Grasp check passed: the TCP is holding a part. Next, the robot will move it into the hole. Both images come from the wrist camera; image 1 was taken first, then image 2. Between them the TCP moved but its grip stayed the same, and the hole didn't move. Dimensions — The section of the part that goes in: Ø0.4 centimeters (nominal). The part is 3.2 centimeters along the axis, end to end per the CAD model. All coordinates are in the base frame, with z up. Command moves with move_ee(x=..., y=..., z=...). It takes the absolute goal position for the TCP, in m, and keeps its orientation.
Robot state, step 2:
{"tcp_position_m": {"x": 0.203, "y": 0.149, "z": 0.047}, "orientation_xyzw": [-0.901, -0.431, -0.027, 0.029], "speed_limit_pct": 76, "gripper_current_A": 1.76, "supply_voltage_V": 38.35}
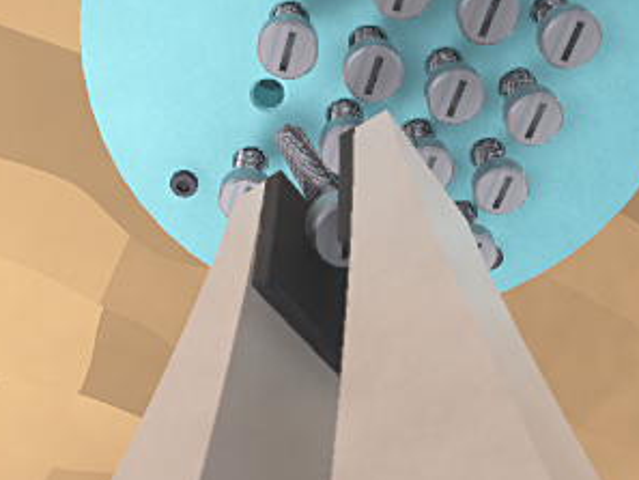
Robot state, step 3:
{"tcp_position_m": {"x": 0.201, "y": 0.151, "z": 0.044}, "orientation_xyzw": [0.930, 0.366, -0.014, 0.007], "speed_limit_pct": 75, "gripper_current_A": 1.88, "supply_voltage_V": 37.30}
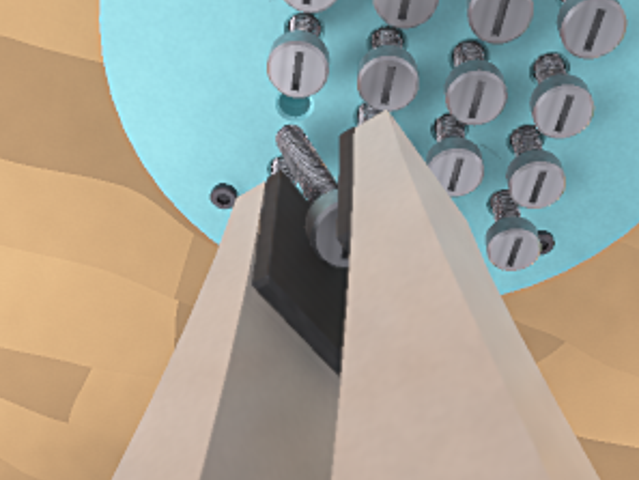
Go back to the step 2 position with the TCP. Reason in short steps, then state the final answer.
Now at {"x": 0.201, "y": 0.151, "z": 0.044}
Move by {"x": 0.002, "y": -0.002, "z": 0.003}
x: 0.201 + 0.002 = 0.203
y: 0.151 - 0.002 = 0.149
z: 0.044 + 0.003 = 0.047
Final answer: move_ee(x=0.203, y=0.149, z=0.047)
